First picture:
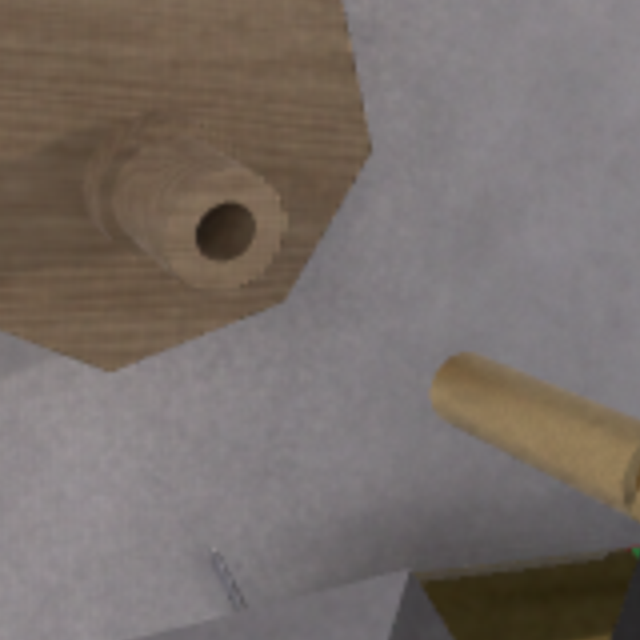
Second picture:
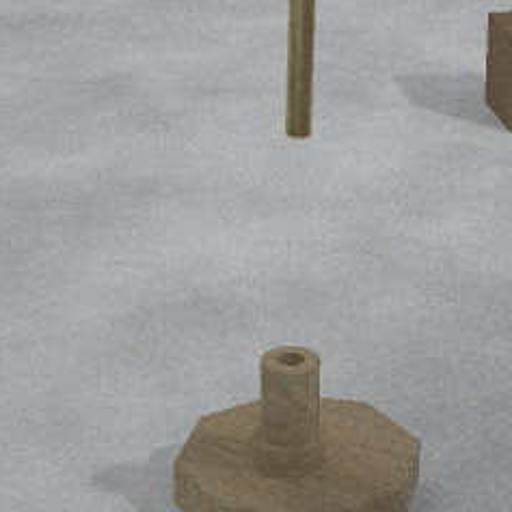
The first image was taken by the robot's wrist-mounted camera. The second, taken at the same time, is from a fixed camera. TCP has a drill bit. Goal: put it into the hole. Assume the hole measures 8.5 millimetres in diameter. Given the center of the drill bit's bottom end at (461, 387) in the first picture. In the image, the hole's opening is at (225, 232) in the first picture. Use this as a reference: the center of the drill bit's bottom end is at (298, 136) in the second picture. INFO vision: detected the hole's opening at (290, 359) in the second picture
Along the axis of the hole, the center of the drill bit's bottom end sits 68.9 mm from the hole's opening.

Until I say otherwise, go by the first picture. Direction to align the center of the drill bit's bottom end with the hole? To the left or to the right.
left
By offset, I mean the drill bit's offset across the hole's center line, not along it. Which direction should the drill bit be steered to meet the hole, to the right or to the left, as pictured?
It should be steered to the left.
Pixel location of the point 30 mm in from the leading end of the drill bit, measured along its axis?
(597, 450)
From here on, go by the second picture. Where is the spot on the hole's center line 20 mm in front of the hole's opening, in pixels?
(290, 296)
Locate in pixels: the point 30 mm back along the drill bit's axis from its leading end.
(301, 31)
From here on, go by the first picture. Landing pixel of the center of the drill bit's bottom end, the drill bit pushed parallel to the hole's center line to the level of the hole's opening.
(237, 224)
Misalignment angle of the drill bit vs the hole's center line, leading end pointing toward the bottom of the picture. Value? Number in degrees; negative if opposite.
+9
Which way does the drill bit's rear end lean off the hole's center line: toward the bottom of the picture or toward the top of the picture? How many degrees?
up, 9 degrees
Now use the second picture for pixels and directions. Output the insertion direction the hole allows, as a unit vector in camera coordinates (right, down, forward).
[-0.03, 0.96, 0.28]
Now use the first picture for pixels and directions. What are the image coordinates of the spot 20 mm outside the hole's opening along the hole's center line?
(277, 270)
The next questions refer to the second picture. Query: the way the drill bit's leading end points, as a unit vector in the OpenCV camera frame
[-0.04, 0.99, 0.12]
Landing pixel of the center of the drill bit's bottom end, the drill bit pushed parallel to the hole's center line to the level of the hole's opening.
(296, 358)
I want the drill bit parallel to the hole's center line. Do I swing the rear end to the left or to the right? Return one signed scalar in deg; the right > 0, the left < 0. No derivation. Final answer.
-1
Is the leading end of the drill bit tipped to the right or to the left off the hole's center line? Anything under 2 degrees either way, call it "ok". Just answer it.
ok
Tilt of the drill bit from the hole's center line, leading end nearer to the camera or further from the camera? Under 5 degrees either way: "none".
nearer
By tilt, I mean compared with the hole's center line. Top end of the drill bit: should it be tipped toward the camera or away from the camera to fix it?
toward
